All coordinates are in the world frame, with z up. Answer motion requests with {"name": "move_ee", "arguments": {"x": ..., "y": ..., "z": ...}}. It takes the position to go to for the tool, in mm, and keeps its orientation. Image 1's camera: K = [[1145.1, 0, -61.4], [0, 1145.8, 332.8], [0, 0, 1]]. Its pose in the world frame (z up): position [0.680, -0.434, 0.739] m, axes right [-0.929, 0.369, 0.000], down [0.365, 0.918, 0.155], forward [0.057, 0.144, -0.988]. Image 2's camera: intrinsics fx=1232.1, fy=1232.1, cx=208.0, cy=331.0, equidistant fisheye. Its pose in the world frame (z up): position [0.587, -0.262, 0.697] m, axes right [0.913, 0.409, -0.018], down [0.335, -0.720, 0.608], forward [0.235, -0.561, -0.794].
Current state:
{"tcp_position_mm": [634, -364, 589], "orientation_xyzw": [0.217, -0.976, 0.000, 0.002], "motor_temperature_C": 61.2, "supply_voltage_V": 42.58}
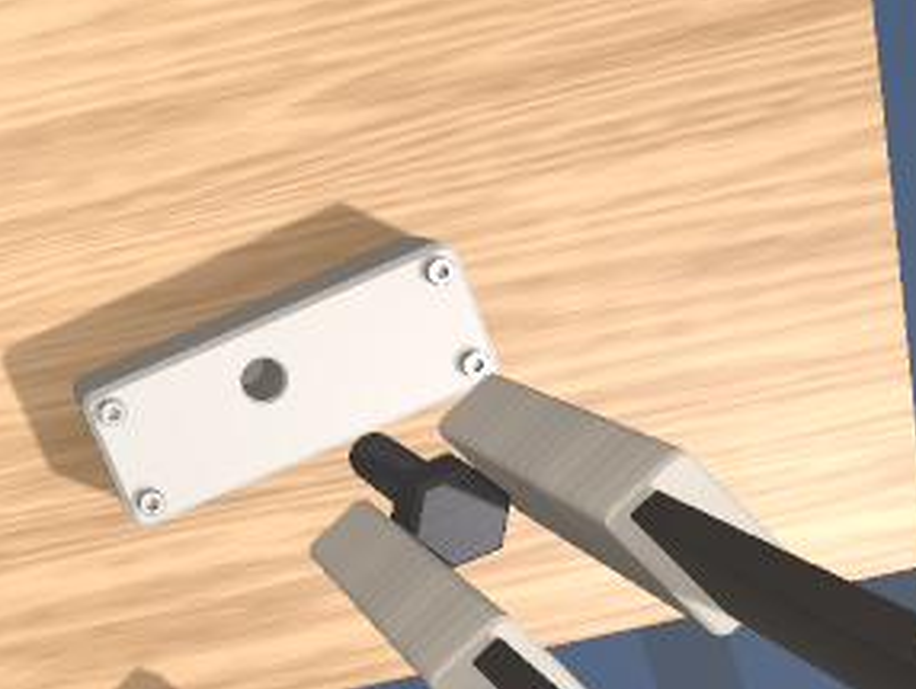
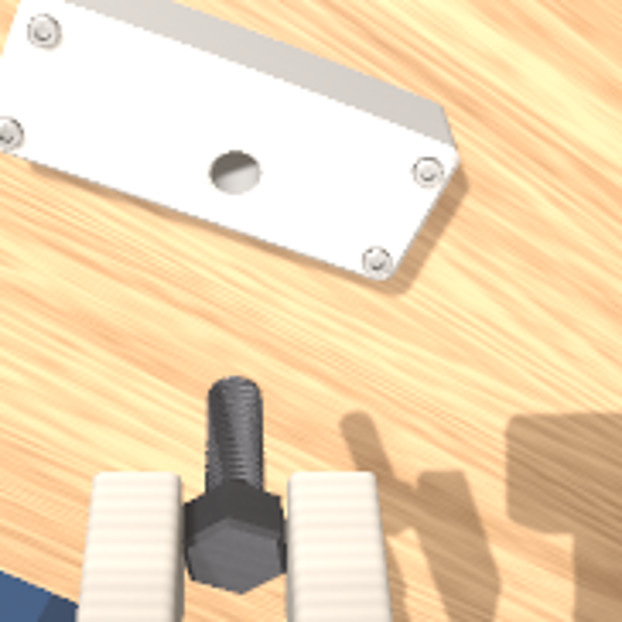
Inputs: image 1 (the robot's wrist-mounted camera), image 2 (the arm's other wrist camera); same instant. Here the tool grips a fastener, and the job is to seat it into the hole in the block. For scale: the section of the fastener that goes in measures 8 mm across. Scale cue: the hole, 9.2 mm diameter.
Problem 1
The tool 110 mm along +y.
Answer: {"name": "move_ee", "arguments": {"x": 634, "y": -254, "z": 589}}
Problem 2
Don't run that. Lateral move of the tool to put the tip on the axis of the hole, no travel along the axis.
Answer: {"name": "move_ee", "arguments": {"x": 634, "y": -364, "z": 589}}
